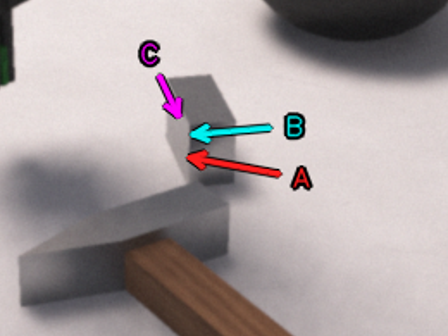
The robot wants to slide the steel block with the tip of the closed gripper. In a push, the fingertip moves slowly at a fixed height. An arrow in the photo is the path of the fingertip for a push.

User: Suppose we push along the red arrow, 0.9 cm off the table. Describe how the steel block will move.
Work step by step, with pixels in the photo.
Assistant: The push goes from (278, 173) to (190, 157).
In the photo, it goes mostly left.
The center of mass is at (199, 129). Projected to the push's height, it's at (199, 144).
The push's line passes below the center of mass.
Pushing left, below the center of mass, turns it clockwise.
Answer: It slides, and turns clockwise by about 35° (seen from above).
